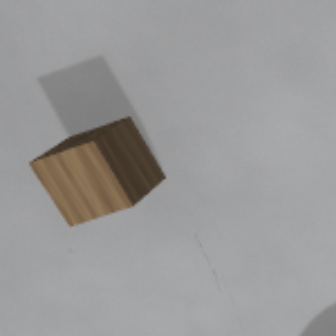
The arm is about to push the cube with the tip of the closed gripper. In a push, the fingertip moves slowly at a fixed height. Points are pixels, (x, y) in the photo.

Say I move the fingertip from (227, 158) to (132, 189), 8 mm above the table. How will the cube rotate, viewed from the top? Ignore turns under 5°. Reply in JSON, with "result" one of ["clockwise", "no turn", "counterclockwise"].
{"result": "clockwise"}
